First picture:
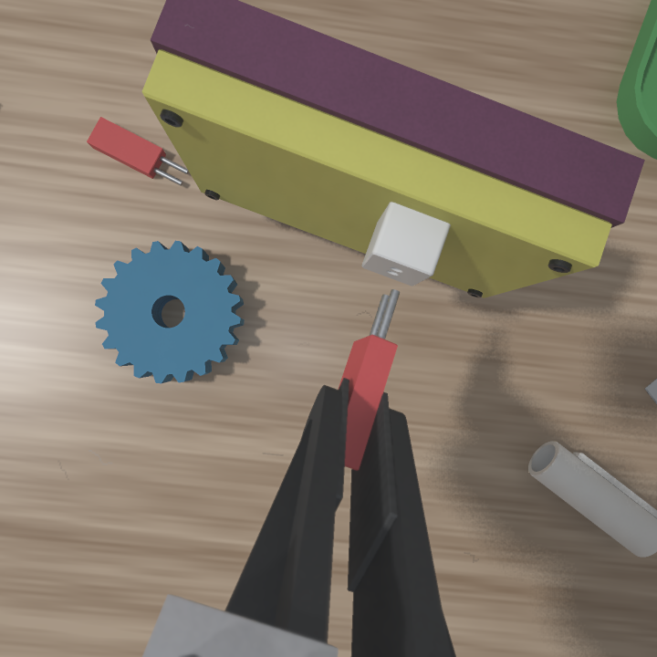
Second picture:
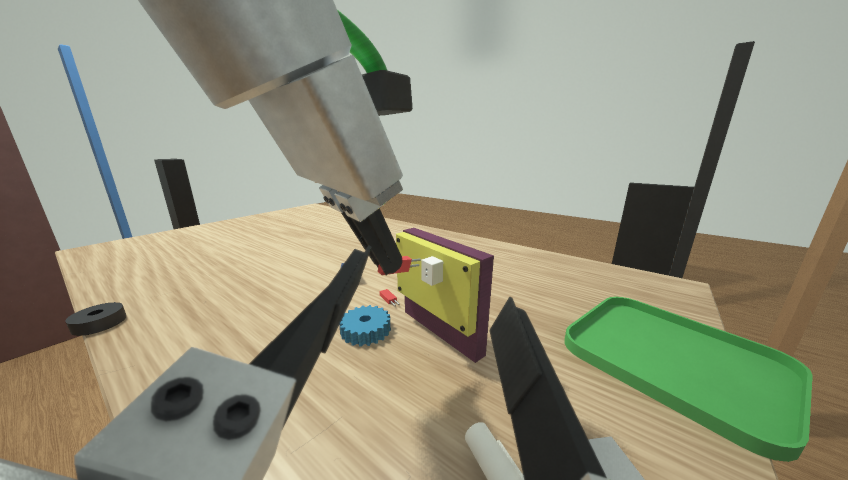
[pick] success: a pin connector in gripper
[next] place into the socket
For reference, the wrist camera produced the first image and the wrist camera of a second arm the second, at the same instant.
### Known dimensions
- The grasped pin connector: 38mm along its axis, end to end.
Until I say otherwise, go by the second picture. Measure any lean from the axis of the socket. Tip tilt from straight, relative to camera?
5° away from the camera.

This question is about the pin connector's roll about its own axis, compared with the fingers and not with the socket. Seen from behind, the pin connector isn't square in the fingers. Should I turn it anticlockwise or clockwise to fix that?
anticlockwise

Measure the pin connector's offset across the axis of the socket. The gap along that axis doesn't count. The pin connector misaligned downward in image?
No

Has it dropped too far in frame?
No

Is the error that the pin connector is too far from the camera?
No

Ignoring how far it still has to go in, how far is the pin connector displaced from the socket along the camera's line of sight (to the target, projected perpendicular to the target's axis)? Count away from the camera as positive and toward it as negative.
-5 mm

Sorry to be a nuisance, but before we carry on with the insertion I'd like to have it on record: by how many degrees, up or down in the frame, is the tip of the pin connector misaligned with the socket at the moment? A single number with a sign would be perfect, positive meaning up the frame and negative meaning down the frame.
-8°

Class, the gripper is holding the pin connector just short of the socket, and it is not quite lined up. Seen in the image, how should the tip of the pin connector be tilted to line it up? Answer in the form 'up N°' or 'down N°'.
up 8°

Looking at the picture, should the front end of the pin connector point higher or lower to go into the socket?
higher

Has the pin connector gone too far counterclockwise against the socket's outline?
No

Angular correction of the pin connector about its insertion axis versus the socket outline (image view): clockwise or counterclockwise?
counterclockwise
